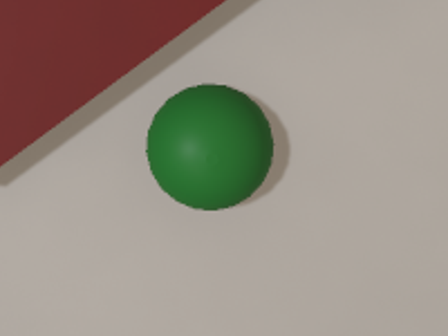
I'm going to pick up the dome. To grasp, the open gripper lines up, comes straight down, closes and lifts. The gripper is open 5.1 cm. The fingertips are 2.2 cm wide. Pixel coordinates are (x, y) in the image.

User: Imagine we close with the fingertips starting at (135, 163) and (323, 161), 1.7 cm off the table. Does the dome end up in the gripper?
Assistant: No
